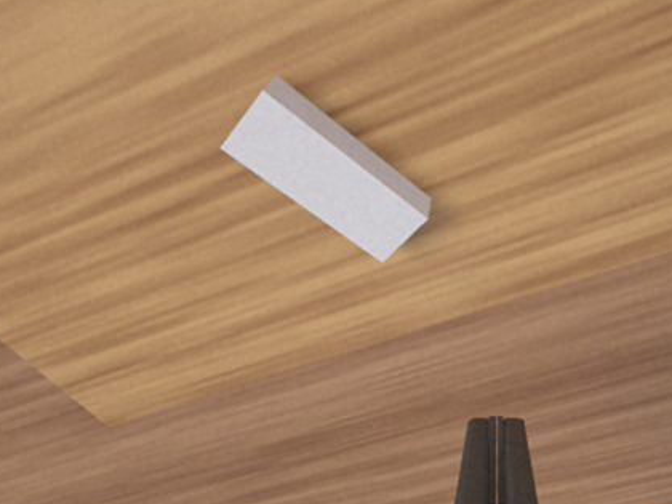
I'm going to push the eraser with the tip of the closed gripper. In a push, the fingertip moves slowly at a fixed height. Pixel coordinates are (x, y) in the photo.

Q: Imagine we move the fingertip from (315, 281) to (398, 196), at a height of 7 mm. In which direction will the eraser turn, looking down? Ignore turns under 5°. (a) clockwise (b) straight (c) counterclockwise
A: c
